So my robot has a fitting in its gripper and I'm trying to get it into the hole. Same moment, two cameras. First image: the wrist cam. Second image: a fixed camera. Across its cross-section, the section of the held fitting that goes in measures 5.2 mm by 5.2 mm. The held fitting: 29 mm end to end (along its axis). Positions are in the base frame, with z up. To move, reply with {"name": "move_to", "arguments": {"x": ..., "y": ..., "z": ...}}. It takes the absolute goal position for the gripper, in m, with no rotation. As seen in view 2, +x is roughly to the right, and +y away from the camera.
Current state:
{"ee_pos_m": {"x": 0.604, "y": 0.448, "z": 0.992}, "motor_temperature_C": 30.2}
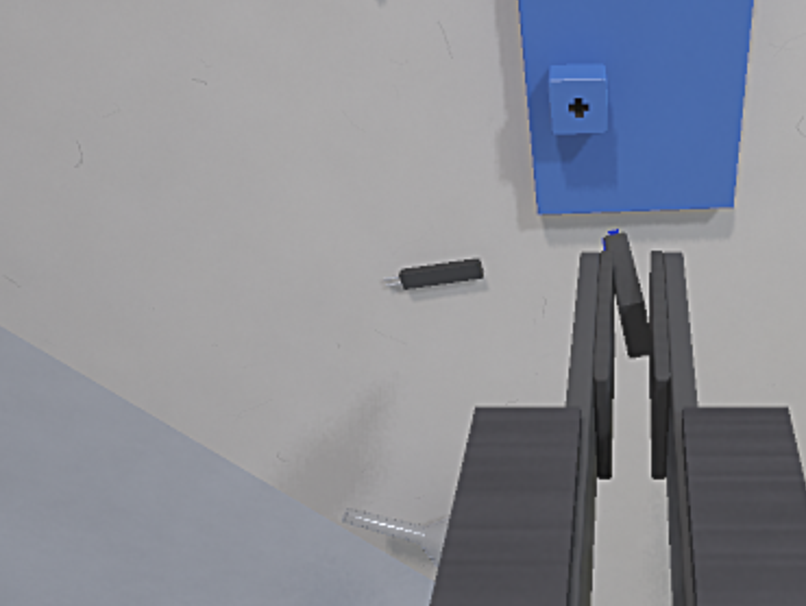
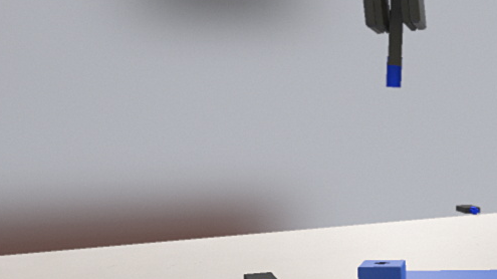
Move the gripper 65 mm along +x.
{"name": "move_to", "arguments": {"x": 0.669, "y": 0.448, "z": 0.992}}
